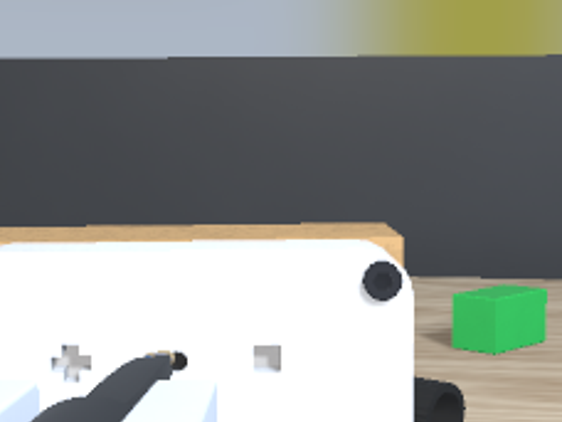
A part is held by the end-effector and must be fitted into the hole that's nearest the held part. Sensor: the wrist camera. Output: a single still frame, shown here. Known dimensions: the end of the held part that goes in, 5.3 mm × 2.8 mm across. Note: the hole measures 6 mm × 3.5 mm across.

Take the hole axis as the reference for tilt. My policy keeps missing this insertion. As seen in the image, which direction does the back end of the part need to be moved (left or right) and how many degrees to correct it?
Right, 7 degrees
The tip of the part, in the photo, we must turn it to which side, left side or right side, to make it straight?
left
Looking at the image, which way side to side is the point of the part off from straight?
Right
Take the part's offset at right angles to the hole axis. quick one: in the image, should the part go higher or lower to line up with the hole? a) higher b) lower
b
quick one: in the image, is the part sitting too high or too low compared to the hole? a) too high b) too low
a
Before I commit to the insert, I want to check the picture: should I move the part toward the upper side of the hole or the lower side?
Move it toward the lower side in the picture.
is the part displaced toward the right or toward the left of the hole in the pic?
toward the left
